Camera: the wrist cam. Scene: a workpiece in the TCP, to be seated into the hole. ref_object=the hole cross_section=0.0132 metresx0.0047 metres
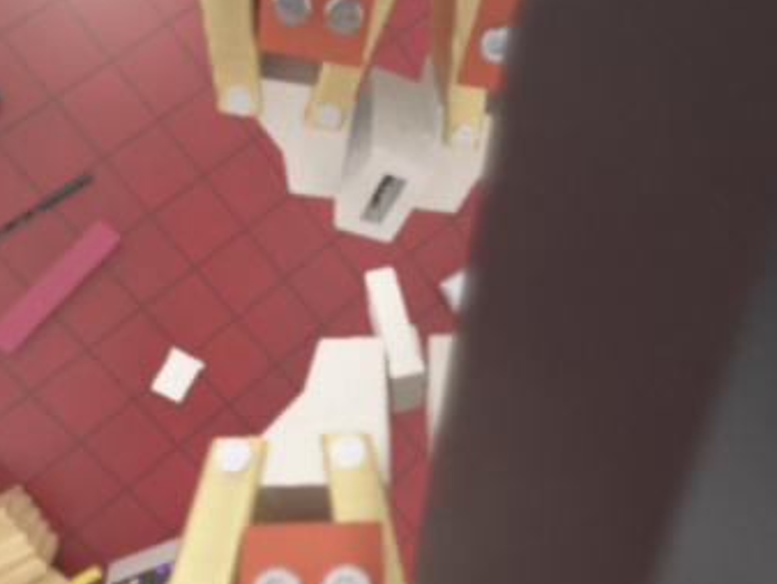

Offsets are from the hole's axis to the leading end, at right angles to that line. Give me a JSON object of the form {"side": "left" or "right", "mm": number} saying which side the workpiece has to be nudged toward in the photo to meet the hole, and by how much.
{"side": "right", "mm": 0.8}
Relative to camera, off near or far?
Near
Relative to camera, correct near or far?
Far
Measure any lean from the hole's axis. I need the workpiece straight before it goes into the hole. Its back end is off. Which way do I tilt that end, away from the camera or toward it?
Toward the camera.
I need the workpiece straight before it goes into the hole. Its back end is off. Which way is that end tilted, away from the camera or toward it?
Away from the camera.
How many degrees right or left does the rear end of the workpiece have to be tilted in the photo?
12° left.
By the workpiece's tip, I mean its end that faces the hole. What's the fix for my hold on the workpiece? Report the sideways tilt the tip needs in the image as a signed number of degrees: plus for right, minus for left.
12°
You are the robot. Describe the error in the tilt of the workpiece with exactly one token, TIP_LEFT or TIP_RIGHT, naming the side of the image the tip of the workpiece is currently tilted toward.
TIP_LEFT
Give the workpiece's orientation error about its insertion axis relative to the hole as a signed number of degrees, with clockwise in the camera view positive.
-26°
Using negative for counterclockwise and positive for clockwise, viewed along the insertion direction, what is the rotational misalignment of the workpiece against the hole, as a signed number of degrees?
-26°
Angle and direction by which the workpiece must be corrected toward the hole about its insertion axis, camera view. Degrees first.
26° clockwise
